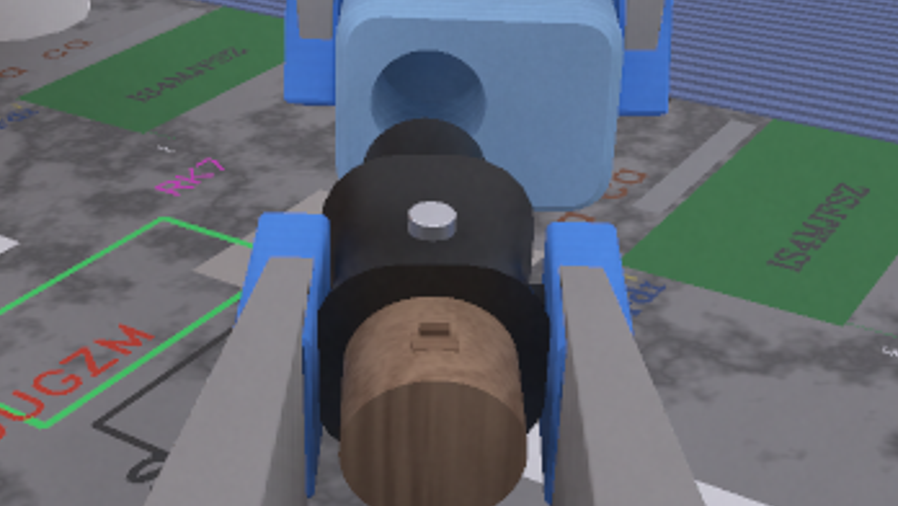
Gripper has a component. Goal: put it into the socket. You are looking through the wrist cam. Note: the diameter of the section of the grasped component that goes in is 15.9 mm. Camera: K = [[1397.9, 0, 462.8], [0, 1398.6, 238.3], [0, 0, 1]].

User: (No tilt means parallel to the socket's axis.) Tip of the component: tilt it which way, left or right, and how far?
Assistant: 2° to the right
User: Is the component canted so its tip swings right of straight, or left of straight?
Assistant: Left
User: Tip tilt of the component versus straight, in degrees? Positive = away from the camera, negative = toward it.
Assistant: -3°
